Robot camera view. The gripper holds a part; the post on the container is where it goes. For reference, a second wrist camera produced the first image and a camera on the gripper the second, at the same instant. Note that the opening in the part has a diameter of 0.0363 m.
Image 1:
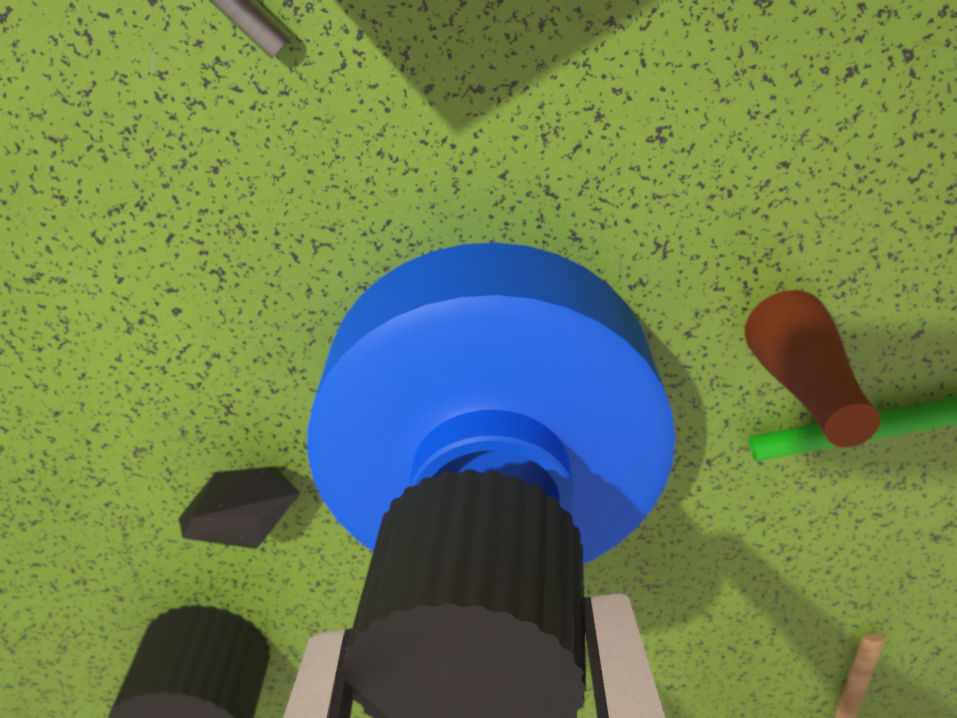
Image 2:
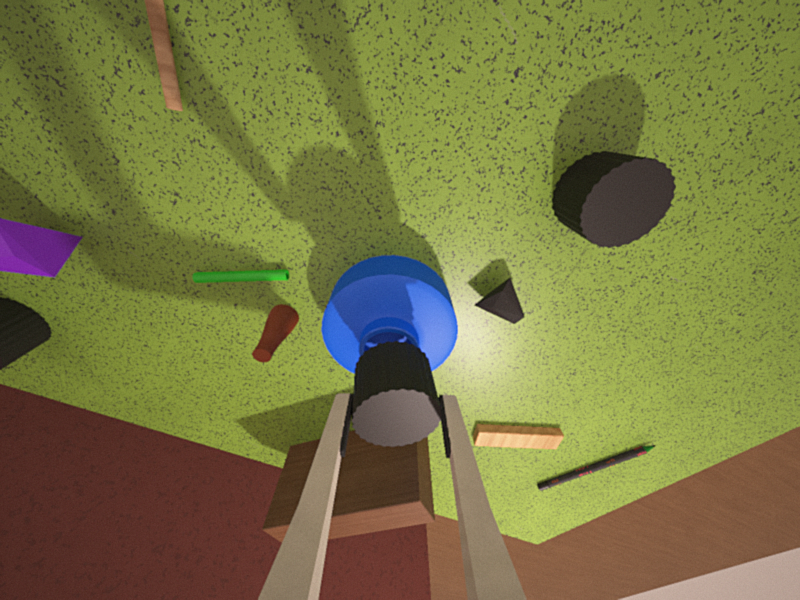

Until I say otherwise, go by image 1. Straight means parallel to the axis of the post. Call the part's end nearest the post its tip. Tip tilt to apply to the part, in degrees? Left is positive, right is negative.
+5.2°
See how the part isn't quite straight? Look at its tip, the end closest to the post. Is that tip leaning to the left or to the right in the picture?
Right
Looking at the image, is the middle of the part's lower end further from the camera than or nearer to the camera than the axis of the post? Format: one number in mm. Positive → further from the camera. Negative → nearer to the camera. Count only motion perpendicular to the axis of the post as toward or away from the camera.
-0.5
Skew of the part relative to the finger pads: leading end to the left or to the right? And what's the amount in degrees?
Right, 5.3°
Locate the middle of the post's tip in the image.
(491, 503)
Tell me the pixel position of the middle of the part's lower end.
(480, 547)
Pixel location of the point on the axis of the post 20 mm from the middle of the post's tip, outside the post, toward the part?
(493, 577)
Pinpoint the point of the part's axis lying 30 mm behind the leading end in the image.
(463, 683)
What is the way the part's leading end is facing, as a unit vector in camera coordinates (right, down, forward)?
[0.09, -0.54, 0.83]
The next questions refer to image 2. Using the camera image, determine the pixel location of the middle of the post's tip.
(389, 352)
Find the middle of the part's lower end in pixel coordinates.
(392, 370)
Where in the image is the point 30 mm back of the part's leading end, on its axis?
(397, 419)
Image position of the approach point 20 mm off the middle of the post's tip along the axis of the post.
(387, 378)
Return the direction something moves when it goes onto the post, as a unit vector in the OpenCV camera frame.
[0.00, -0.53, 0.85]
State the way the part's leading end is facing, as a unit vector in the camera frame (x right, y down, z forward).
[-0.09, -0.53, 0.84]
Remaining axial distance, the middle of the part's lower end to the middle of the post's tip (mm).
12.8 mm
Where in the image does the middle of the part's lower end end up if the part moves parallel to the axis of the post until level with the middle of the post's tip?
(393, 353)
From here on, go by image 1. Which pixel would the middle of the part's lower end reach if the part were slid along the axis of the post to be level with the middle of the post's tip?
(480, 502)
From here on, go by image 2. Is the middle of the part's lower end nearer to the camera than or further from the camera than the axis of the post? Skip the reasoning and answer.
Further
